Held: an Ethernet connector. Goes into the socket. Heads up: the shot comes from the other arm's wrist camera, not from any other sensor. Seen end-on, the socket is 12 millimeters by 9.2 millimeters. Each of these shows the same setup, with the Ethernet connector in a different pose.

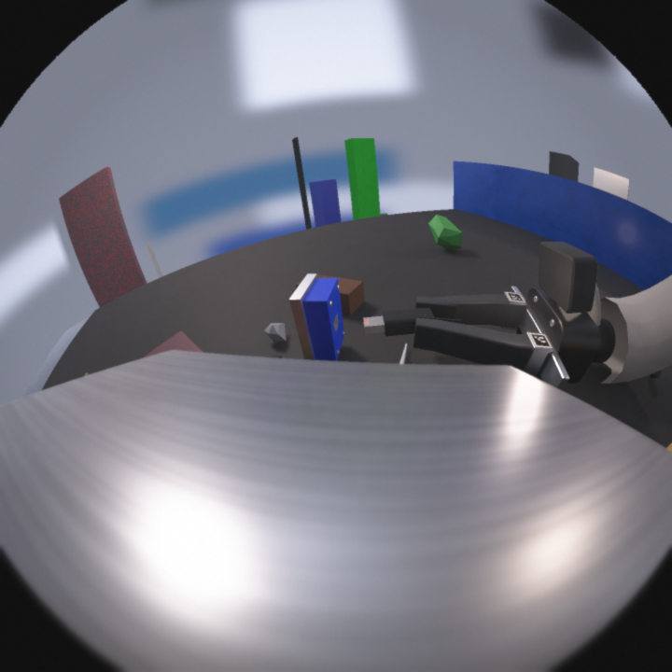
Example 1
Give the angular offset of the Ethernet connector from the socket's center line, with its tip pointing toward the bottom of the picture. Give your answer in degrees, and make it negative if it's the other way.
+7
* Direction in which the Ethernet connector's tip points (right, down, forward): [-0.99, 0.10, 0.11]

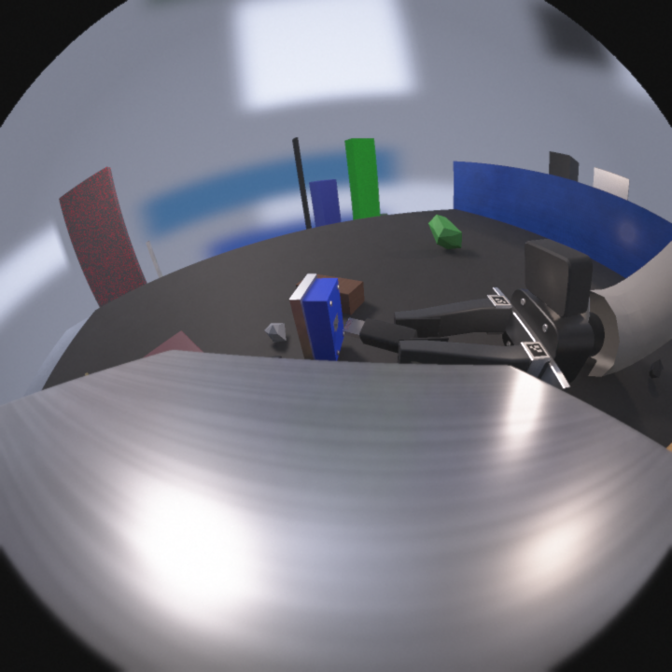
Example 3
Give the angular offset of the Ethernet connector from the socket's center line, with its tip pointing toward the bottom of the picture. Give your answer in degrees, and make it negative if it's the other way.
-11
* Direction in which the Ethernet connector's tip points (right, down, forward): [-0.84, -0.23, 0.49]

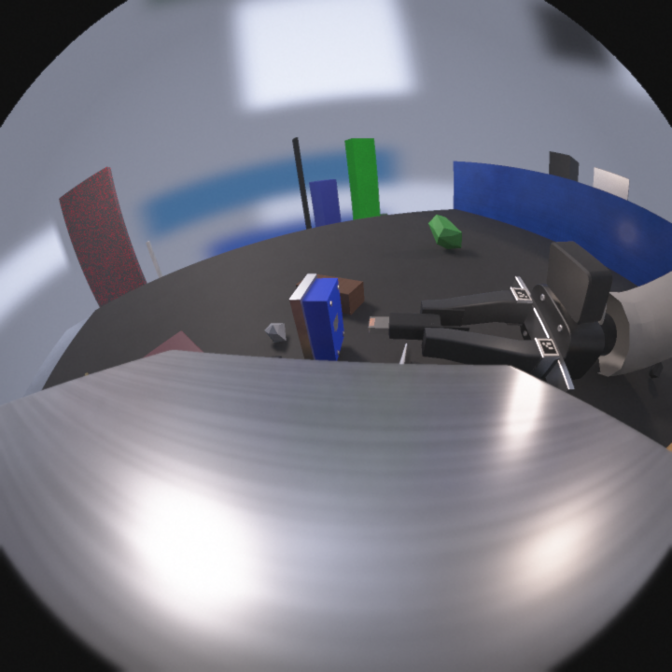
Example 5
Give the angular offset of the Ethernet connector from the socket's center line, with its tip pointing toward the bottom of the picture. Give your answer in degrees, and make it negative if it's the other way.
0
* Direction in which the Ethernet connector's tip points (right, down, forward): [-0.96, -0.04, 0.27]

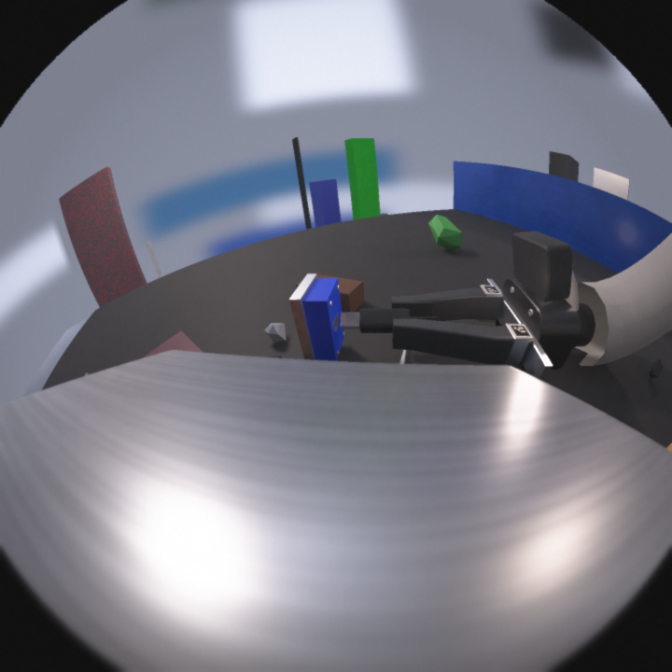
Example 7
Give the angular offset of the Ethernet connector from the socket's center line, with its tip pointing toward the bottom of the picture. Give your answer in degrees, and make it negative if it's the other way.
+2
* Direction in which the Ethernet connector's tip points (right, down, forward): [-0.98, 0.00, 0.19]

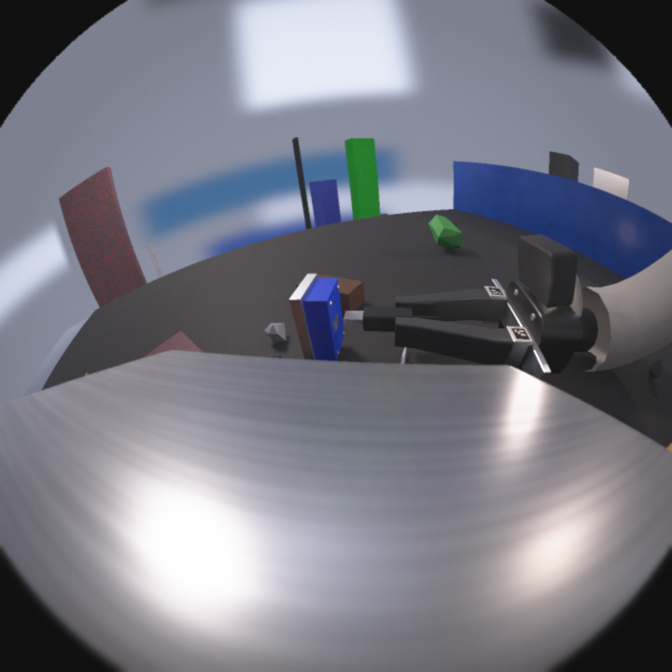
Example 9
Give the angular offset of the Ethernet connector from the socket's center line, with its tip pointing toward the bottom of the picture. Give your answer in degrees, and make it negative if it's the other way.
0
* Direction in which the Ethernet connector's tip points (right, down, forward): [-0.98, -0.03, 0.21]

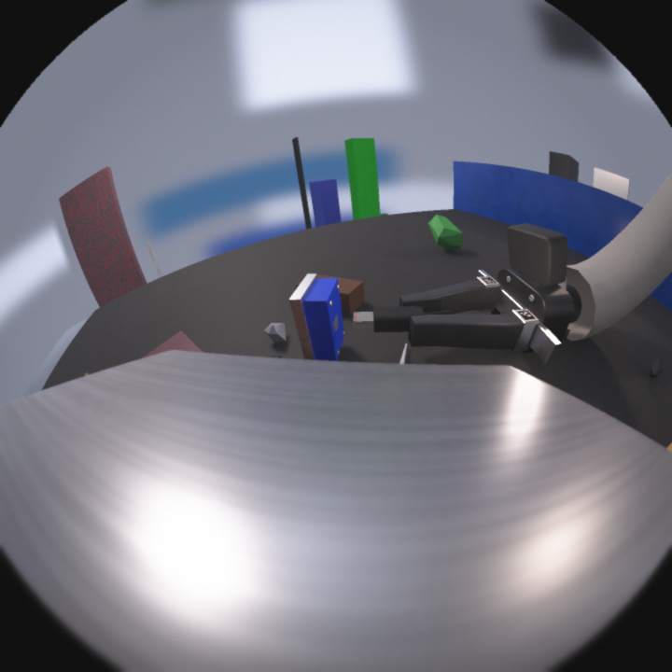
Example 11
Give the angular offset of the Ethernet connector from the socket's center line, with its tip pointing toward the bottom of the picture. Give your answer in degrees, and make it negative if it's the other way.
+3
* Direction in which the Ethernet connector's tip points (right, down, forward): [-0.99, 0.02, 0.14]

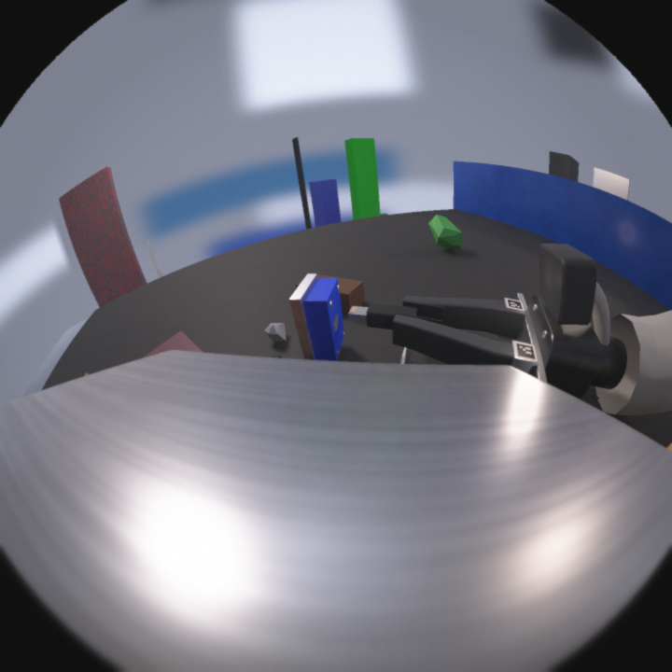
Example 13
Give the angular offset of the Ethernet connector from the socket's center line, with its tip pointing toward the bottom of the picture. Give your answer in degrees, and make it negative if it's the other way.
-4
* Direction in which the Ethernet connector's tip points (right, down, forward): [-0.93, -0.12, 0.34]

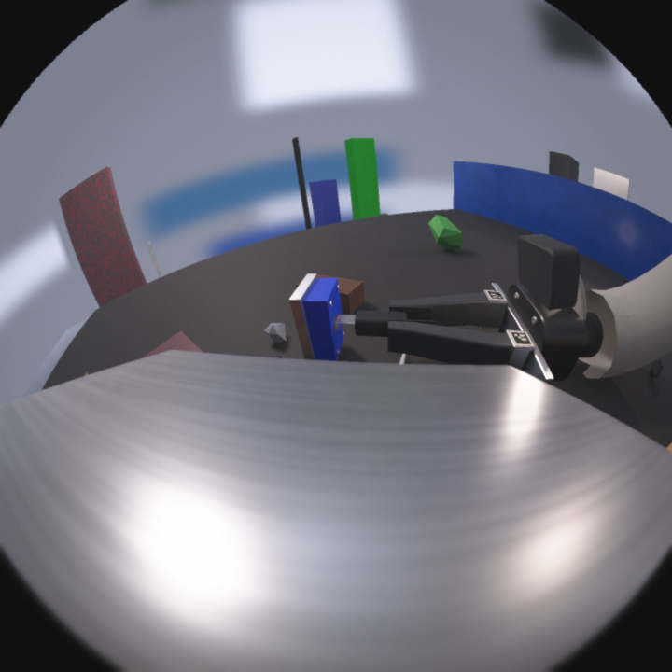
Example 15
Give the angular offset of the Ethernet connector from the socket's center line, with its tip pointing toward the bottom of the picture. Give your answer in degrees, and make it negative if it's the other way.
0
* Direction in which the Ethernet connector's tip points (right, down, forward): [-0.97, -0.04, 0.23]
